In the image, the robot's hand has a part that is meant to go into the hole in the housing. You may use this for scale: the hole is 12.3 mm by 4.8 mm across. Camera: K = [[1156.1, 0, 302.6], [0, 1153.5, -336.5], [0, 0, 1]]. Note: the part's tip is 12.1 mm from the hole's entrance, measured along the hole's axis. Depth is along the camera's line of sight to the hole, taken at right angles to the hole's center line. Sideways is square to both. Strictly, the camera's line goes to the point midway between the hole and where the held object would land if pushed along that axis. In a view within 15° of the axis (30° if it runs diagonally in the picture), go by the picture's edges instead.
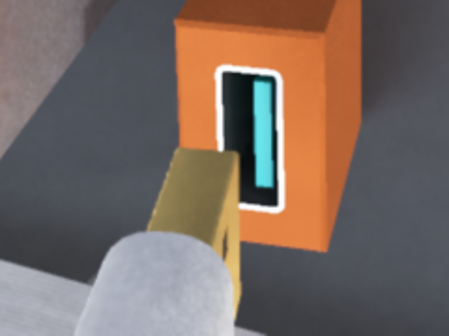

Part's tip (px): (208, 221)
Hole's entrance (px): (250, 139)
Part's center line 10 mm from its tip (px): (178, 327)
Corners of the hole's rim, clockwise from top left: (220, 68), (277, 74), (279, 208), (224, 201)
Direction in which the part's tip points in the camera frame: [0.12, -0.20, 0.97]
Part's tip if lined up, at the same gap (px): (209, 239)
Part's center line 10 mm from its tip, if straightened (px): (164, 325)
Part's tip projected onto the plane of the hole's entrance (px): (250, 123)

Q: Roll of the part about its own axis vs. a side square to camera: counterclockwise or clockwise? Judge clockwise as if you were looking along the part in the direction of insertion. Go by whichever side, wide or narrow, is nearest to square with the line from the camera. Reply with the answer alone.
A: Counterclockwise

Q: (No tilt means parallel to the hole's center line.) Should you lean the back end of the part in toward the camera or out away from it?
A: away

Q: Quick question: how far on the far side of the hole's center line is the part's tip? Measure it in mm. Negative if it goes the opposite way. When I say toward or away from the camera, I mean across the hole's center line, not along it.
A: -1.3

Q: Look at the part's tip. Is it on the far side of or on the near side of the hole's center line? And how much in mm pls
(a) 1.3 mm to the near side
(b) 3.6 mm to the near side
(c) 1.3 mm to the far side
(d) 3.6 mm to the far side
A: a

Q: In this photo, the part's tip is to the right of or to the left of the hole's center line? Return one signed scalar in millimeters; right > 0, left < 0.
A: -0.5
